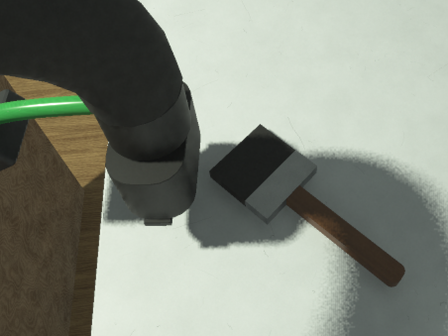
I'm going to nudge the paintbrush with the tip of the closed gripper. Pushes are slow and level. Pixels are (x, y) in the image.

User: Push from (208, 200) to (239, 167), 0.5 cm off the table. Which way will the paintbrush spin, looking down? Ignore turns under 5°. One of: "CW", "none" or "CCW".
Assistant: CW
